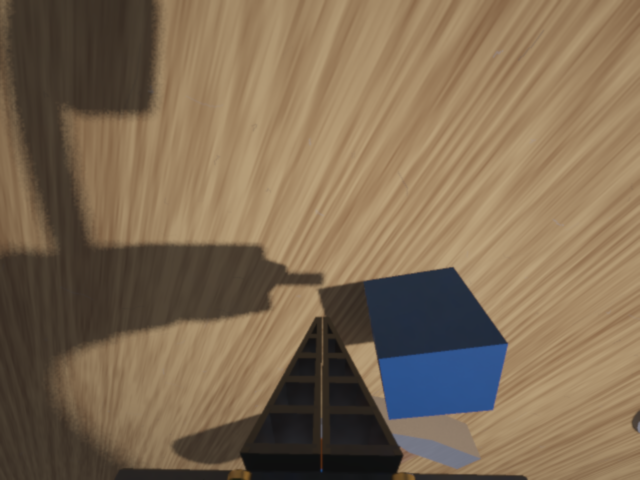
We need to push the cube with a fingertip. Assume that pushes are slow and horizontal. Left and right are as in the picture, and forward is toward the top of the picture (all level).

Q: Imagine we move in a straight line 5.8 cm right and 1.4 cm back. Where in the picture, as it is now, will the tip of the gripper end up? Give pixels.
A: (450, 345)

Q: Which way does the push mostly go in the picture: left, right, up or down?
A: right

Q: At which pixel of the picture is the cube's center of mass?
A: (422, 339)

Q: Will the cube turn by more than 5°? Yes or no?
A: Yes
